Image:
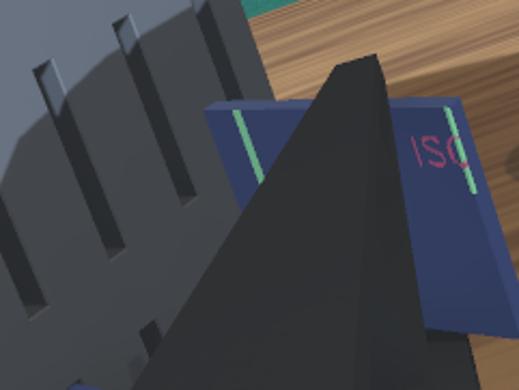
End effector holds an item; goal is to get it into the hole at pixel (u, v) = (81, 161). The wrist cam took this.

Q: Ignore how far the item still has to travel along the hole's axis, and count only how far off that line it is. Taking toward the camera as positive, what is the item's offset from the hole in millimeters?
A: -4.1 mm

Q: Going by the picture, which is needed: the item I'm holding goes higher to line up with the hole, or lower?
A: higher
